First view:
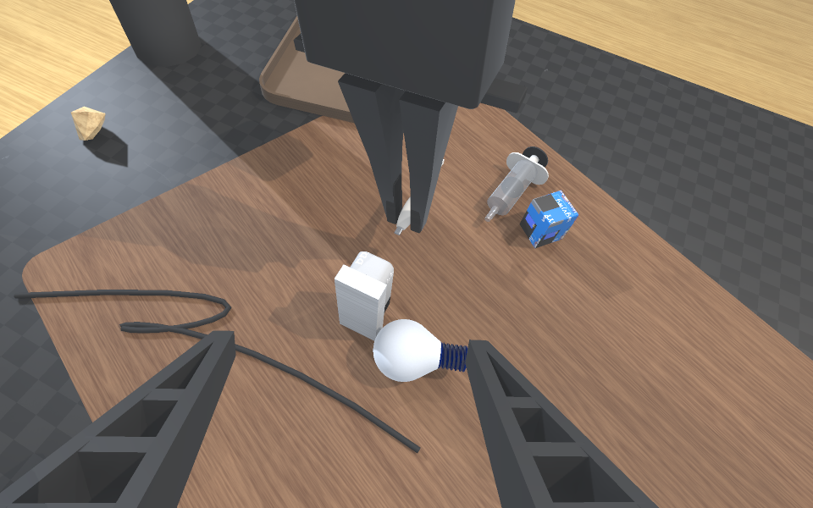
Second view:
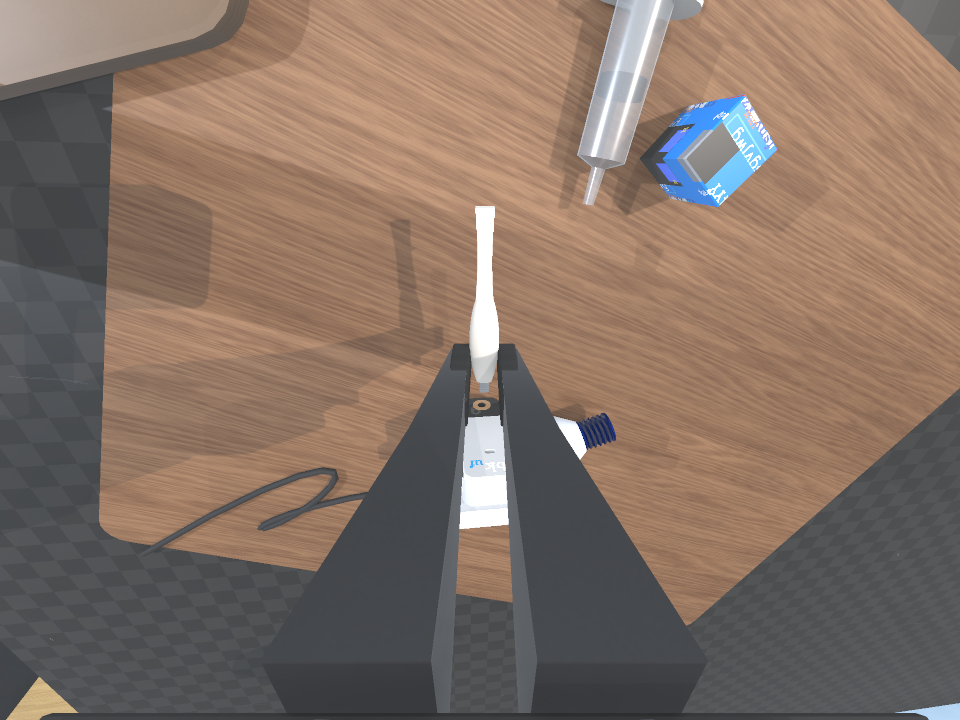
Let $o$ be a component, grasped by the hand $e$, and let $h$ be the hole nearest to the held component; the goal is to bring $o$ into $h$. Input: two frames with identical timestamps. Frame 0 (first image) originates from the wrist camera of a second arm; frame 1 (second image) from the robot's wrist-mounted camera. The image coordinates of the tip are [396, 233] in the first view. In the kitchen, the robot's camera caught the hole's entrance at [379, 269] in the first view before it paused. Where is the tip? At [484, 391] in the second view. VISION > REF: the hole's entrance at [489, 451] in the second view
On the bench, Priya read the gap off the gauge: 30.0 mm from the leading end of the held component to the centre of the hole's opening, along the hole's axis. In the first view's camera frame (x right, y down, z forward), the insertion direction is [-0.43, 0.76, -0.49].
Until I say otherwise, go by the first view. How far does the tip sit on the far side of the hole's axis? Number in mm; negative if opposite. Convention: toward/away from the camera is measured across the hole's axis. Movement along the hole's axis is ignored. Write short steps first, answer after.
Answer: The first view: tip at [396, 233], hole at [379, 269]
The second view: tip at [484, 391], hole at [489, 451]
Let g be the gap along the axis, d the offset away from the first view's camera, and s the offset to the right in the first view
s ≈ -1.8 mm
In the first view it looks 25.8 mm out along the axis: 0.9 g - 0.43 d = 25.8
In the second view it looks 23.7 mm out along the axis: 0.74 g + 0.63 d + 0.23 s = 23.7
Solving: g = 30.1 mm, d = 2.9 mm
So: 2.9
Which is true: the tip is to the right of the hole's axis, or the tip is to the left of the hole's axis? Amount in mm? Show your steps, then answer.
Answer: Tip at [396, 233], hole at [379, 269]
Gap along the axis ≈ 30.0 mm
Pushed straight in, it lands at [375, 269]
Its miss has a component of 3.0 px left
Scale that way ≈ 1.63 px/mm
Offset = 3.0 / 1.63 = 1.8 mm
So: 1.8 mm left
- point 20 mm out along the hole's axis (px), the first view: [393, 244]
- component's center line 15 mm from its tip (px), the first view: [406, 216]
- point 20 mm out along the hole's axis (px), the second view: [490, 414]
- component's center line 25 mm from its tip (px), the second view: [484, 336]
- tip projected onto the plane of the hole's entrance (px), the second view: [483, 447]
